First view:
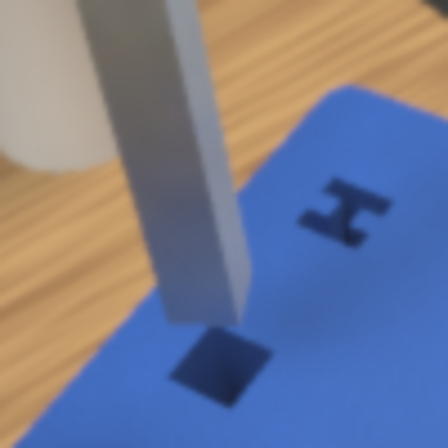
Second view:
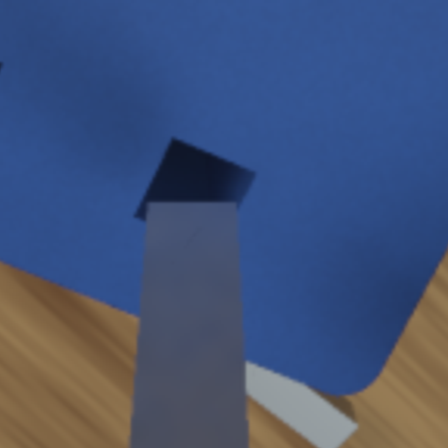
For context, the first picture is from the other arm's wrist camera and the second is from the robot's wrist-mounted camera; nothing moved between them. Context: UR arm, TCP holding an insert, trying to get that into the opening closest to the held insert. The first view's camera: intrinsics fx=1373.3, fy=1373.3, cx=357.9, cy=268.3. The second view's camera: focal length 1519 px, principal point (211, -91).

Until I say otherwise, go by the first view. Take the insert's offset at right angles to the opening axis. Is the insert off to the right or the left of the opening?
It's off to the right.
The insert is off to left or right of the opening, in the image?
Right
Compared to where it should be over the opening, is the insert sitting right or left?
right
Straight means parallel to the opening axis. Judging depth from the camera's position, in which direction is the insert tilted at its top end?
Away from the camera's position
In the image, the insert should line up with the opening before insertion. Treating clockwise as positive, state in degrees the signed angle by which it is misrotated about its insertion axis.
-25°
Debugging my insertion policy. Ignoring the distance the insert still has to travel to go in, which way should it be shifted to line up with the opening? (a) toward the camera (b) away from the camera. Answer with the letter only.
a
